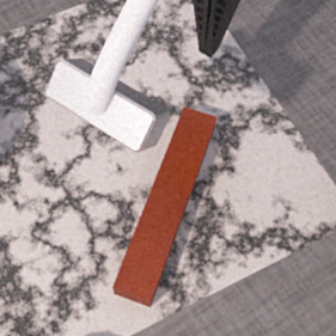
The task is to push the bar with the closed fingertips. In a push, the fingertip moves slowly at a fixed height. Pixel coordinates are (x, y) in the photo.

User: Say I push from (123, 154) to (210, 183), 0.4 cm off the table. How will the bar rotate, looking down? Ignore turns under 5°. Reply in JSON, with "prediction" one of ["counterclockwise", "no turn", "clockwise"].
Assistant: {"prediction": "clockwise"}
